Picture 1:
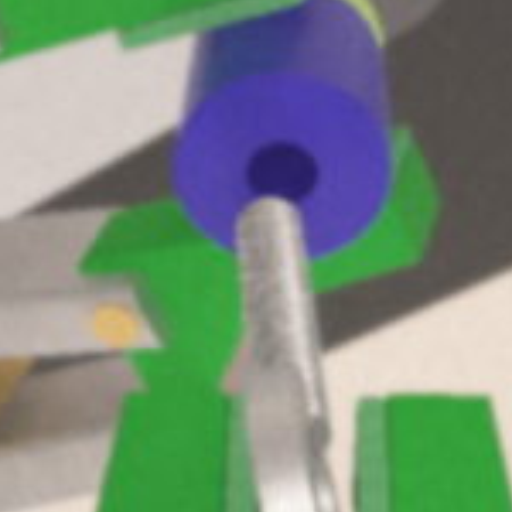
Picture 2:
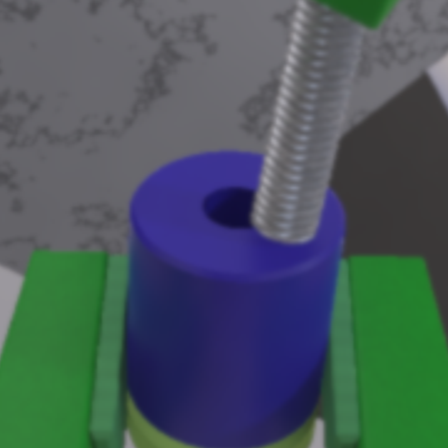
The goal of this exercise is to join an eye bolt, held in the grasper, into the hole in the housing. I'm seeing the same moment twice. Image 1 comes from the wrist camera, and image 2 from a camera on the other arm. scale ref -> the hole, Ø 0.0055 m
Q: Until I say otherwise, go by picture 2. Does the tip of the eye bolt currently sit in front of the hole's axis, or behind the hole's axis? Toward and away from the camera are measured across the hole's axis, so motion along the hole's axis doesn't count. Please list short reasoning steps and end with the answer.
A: Picture 2: tip at (283, 225), hole at (238, 207)
Picture 1: tip at (268, 223), hole at (282, 174)
Let g be the gap along the axis, d the offset away from picture 2's camera, and s the offset to the right in picture 2
s ≈ 3.5 mm
In picture 2 it looks -1.1 mm out along the axis: 0.81 g + 0.59 d - 0.02 s = -1.1
In picture 1 it looks -0.9 mm across the axis (right is positive): 0.93 d + 0.36 s = -0.9
Solving: g = 0.4 mm, d = -2.3 mm
Final answer: In front
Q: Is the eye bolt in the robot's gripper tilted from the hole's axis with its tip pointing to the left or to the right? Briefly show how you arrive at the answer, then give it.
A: Tip at (283, 225)
10 mm back along its center line: (310, 106)
If it were straight, that would be at (296, 109)
The difference has a component of 13.9 px to the right
At about 14.5 px/mm, that's 13.9 / 14.5 = 1.0 mm
Its tail end leans asin(1.0 / 10) = 6° that way, so its tip points to the left
Final answer: Left
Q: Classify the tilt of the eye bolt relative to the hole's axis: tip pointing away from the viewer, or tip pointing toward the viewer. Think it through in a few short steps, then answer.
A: If it were straight, the eye bolt would be seen about 53° from end-on
It's seen about 58° from end-on
Its tail end leans 58 - 53 = 5° away from the viewer, so its tip points toward the viewer
Final answer: Toward
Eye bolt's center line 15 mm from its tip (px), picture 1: (283, 351)
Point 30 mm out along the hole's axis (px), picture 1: (270, 432)
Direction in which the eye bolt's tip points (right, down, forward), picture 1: [-0.11, -0.59, 0.80]
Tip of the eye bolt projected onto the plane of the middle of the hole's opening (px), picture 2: (283, 230)
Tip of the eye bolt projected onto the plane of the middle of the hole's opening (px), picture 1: (268, 220)
